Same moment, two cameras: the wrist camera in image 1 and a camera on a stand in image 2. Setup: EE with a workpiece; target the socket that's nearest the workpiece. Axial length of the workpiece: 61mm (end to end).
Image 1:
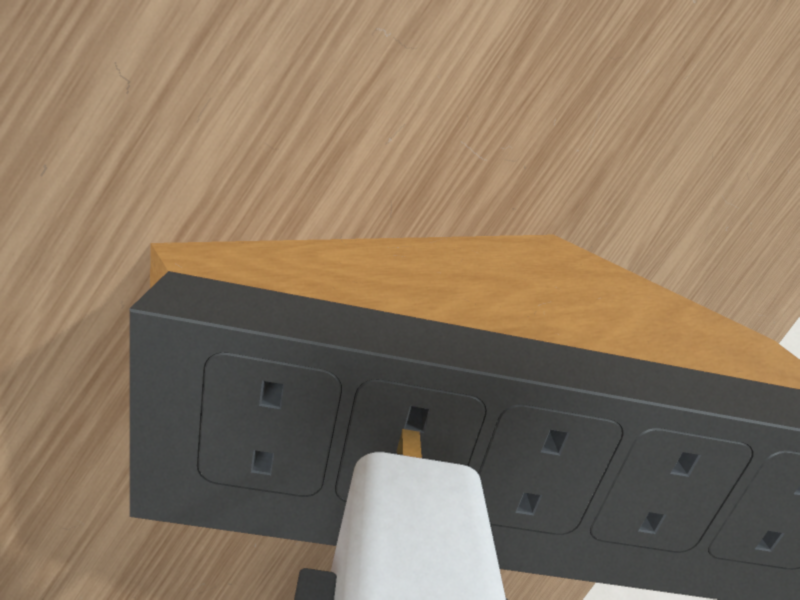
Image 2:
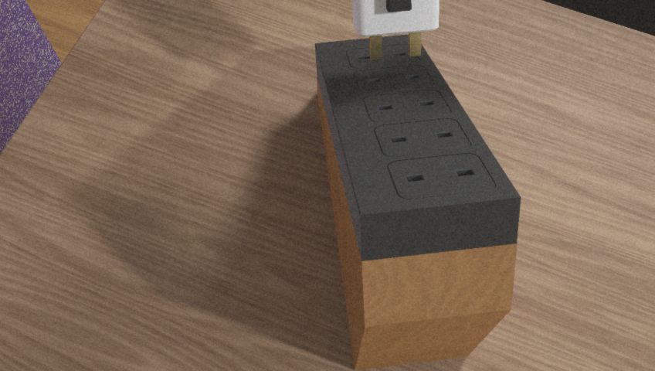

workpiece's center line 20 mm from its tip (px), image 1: (399, 545)
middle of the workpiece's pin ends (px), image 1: (398, 475)
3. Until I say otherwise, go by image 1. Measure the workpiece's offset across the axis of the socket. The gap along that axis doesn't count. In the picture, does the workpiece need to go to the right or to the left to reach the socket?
It needs to go to the right.
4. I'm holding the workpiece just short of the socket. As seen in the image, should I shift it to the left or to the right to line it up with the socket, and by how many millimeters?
To the right, 2.6 mm
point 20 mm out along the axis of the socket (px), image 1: (410, 513)
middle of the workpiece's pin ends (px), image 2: (395, 57)
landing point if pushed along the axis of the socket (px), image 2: (395, 76)
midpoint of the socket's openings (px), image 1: (407, 452)
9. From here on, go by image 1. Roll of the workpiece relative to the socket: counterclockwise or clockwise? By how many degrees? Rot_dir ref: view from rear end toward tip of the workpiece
0.0 degrees
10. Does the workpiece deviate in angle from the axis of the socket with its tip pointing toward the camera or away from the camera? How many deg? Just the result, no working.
away, 0.4 degrees
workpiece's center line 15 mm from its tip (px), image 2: (395, 31)
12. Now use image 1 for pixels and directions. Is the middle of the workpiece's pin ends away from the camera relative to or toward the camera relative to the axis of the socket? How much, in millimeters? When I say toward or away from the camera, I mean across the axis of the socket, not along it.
toward, 2.8 mm
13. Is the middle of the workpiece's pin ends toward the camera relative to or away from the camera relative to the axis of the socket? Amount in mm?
toward, 2.8 mm
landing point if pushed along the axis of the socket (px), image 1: (397, 444)
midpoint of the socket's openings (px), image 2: (393, 78)
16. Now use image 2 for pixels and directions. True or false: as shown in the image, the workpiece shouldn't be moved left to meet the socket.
False
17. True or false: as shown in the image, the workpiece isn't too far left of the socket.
True
